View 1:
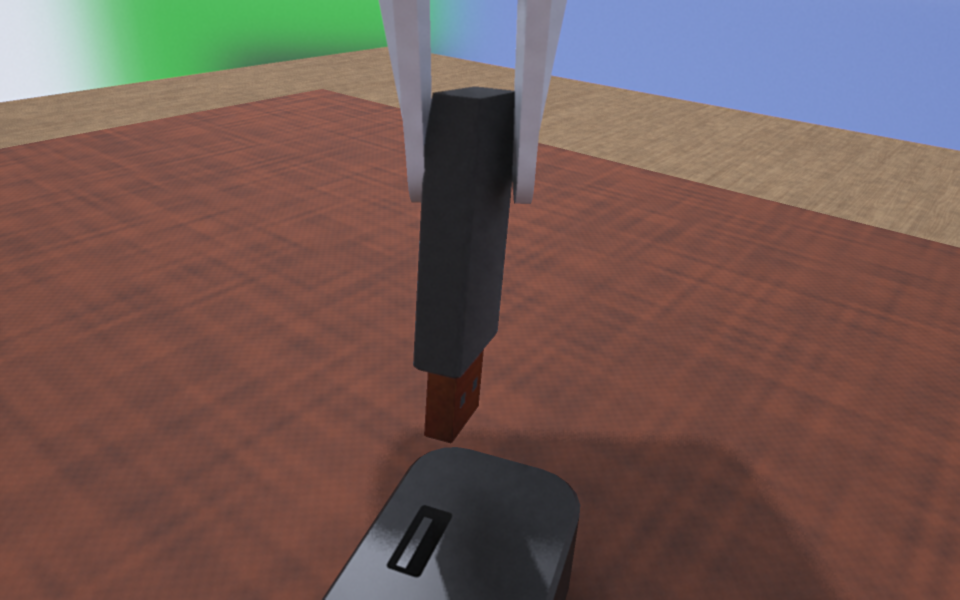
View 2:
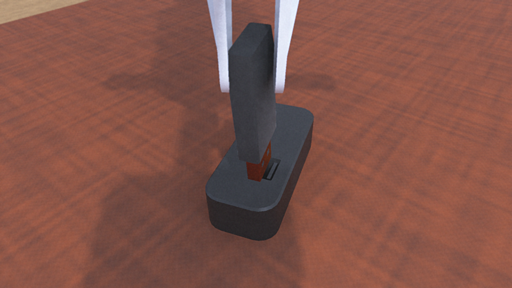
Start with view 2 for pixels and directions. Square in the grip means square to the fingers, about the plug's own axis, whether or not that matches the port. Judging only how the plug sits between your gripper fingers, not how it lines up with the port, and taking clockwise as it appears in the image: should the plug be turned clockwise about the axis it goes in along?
No
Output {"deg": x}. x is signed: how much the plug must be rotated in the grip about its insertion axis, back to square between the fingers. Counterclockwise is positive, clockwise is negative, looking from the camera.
{"deg": 19}
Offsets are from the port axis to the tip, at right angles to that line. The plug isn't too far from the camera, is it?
No, it isn't.
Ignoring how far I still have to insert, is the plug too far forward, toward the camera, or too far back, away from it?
It's too far forward.
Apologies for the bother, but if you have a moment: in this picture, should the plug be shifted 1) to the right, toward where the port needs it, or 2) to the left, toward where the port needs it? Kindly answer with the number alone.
1
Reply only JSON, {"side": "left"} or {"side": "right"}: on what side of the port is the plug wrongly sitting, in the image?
{"side": "left"}
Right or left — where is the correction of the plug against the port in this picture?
Right
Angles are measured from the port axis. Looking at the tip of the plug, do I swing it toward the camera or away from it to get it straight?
Toward
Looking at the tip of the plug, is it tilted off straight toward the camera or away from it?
Away
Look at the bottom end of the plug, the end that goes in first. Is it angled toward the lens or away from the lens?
away
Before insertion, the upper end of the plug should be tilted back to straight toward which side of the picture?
Right
